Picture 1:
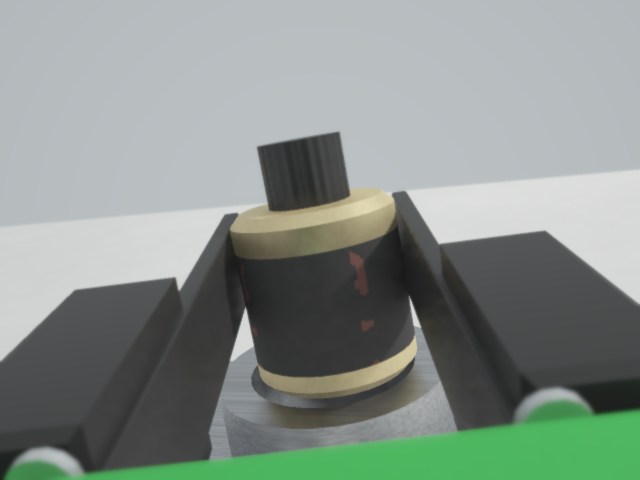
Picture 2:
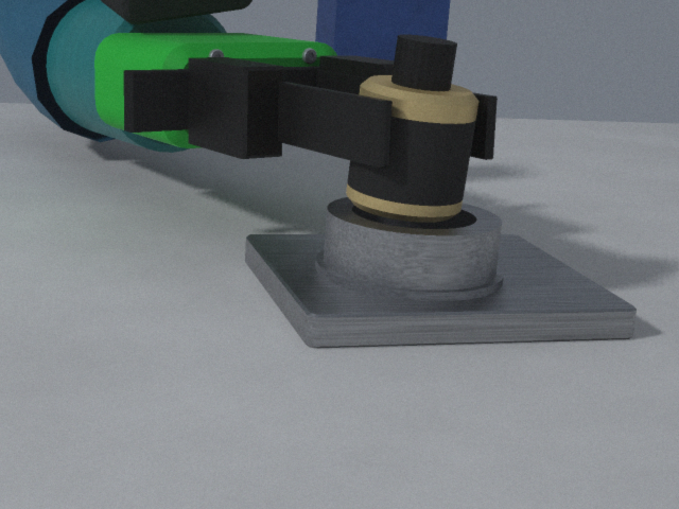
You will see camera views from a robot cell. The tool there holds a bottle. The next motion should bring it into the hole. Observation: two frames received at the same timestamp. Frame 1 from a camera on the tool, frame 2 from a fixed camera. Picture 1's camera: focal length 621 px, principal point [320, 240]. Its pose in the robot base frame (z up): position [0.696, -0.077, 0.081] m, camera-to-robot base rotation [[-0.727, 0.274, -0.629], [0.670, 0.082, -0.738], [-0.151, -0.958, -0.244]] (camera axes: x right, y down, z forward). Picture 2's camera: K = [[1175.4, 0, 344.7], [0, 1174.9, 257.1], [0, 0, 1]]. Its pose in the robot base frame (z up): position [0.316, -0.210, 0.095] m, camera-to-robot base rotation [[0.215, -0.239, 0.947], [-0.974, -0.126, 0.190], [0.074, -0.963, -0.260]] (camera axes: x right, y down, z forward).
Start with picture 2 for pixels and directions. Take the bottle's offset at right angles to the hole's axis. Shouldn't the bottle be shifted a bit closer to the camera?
Yes
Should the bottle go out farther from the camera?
No
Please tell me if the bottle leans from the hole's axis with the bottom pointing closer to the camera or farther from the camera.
farther
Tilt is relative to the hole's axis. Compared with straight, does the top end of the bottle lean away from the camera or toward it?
toward
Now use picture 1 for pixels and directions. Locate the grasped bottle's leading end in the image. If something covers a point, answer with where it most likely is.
[339, 366]
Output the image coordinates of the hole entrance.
[332, 364]
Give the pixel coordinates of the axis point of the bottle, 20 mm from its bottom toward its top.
[322, 269]
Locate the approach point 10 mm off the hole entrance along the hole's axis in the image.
[325, 319]
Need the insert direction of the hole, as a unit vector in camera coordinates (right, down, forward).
[0.15, 0.96, 0.24]
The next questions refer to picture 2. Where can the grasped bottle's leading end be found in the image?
[402, 207]
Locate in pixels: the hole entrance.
[414, 213]
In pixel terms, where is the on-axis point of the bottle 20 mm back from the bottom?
[413, 135]
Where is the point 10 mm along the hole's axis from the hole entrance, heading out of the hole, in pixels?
[417, 177]
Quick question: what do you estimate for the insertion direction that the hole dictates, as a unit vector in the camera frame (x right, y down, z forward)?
[-0.07, 0.96, 0.26]
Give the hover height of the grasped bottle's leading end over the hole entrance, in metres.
0.0010
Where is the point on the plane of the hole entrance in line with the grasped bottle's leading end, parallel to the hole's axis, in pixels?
[402, 211]
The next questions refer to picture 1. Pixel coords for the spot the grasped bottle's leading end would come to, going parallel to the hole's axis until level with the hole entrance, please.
[340, 371]
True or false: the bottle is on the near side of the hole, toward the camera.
True
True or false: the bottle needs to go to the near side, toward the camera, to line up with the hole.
False
